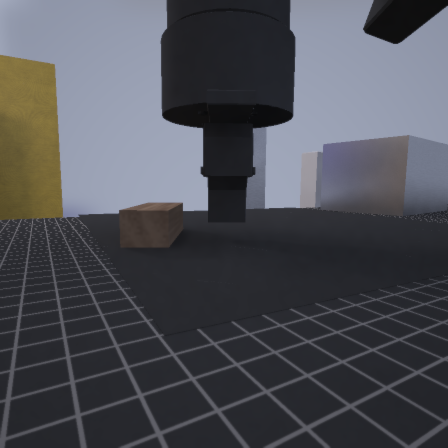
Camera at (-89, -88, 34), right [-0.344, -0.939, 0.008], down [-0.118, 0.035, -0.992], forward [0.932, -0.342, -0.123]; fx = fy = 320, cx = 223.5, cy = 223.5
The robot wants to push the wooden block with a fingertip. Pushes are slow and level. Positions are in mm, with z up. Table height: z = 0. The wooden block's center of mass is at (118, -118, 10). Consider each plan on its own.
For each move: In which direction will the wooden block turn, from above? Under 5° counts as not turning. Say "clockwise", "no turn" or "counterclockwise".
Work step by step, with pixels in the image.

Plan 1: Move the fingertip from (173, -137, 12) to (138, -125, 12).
Center of mass: (156, 221)
Path: (170, 211) to (162, 215)
The line of the push goes through the center of mass.
That leaves almost no lever to turn it.
Answer: no turn

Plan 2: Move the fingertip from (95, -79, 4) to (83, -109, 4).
Center of mass: (156, 221)
Path: (89, 238) to (150, 239)
Looking along the push, its line passes 35 mm right of the center of mass.
Pushing on the right turns it counterclockwise.
Answer: counterclockwise

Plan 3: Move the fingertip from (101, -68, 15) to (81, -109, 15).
Center of mass: (156, 221)
Path: (68, 218) to (150, 219)
Looking along the push, its line passes 37 mm right of the center of mass.
Pushing on the right turns it counterclockwise.
Answer: counterclockwise

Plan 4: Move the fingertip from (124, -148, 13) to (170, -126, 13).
Center of mass: (156, 221)
Path: (199, 213) to (157, 209)
Looking along the push, its line passes 30 mm right of the center of mass.
Pushing on the right turns it counterclockwise.
Answer: counterclockwise
